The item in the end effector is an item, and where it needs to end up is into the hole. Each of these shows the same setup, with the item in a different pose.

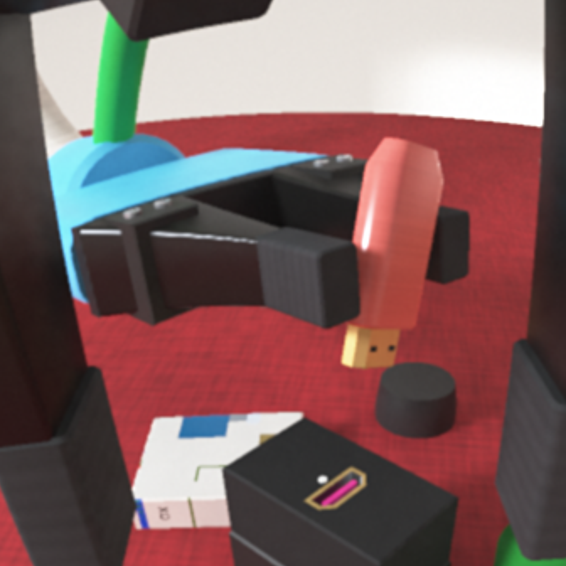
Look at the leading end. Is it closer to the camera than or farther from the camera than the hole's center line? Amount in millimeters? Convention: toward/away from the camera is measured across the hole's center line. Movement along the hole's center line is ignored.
farther, 6.5 mm
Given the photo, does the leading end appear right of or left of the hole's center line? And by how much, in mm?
right, 6.7 mm

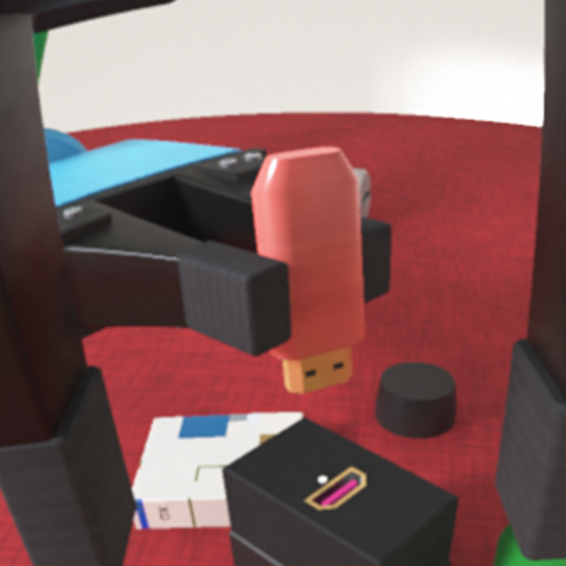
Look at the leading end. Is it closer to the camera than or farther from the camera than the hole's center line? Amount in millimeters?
closer, 0.3 mm
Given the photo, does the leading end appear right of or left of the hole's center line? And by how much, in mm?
left, 3.7 mm

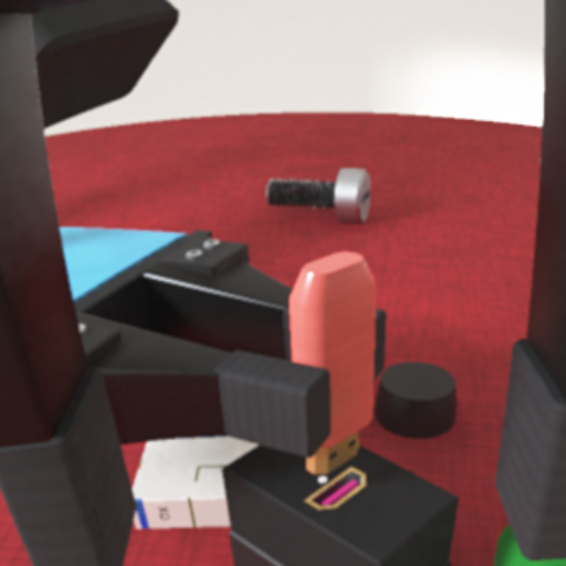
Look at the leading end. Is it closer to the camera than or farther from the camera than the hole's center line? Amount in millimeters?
farther, 1.6 mm
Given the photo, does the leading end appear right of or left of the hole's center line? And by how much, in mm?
left, 0.9 mm

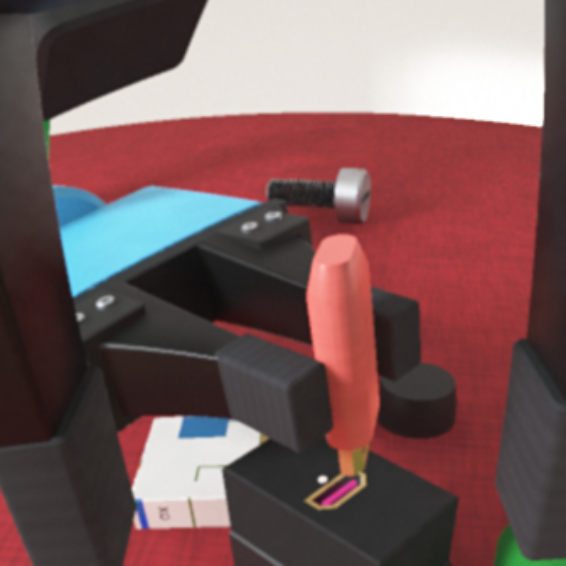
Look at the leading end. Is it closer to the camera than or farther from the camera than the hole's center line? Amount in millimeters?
closer, 4.1 mm
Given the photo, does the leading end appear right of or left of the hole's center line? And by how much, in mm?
right, 3.9 mm

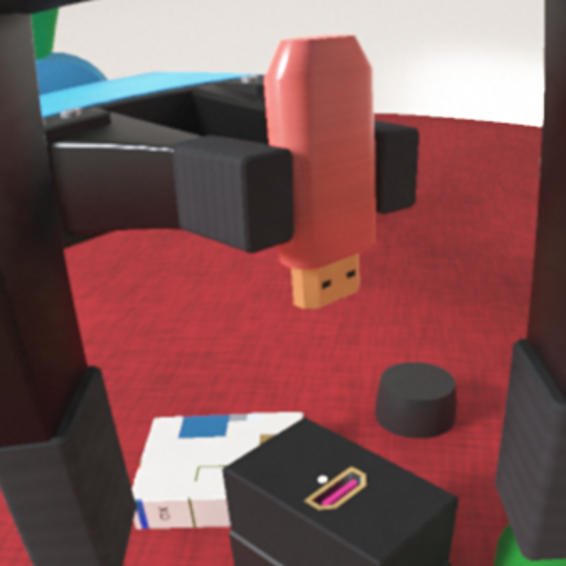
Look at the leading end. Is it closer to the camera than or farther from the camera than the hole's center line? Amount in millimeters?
closer, 4.3 mm
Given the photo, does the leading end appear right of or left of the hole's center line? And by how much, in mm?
left, 1.4 mm

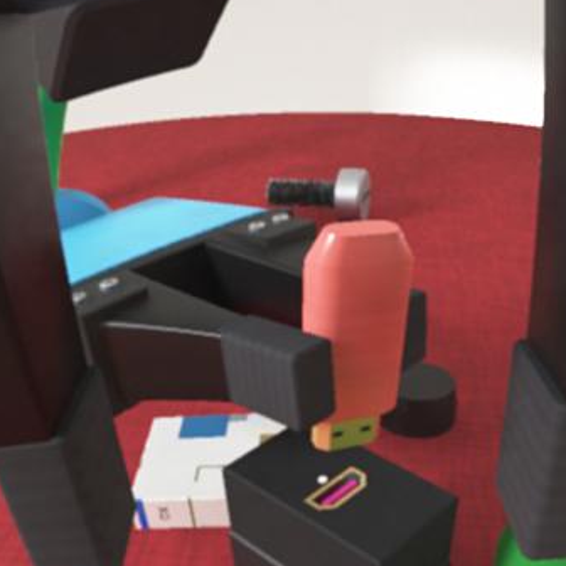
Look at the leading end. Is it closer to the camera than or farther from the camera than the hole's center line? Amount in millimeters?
closer, 4.5 mm
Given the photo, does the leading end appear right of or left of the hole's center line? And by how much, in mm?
right, 1.6 mm

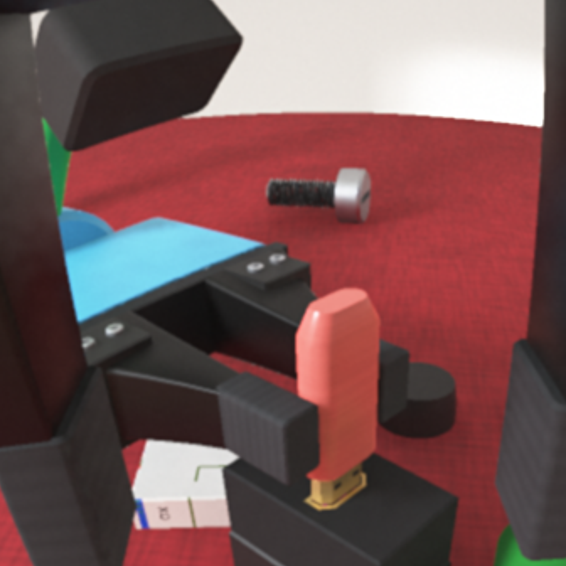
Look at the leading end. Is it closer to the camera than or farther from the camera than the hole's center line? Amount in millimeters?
0.0 mm
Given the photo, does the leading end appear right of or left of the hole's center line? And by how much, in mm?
0.0 mm

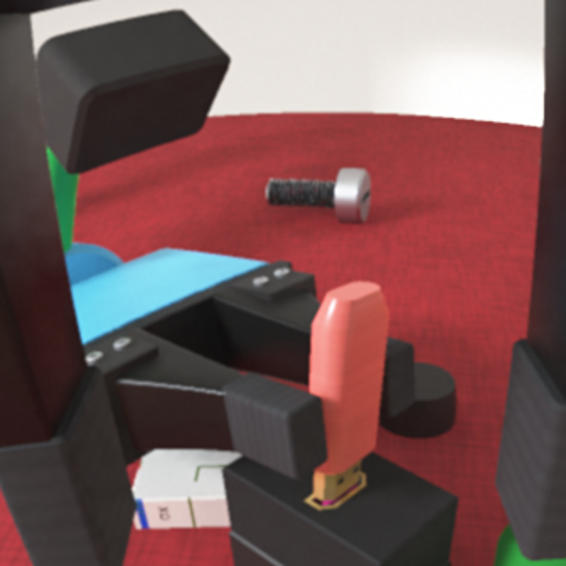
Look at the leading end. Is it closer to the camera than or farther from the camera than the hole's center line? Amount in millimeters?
0.0 mm
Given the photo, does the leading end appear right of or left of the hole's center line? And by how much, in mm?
left, 0.1 mm
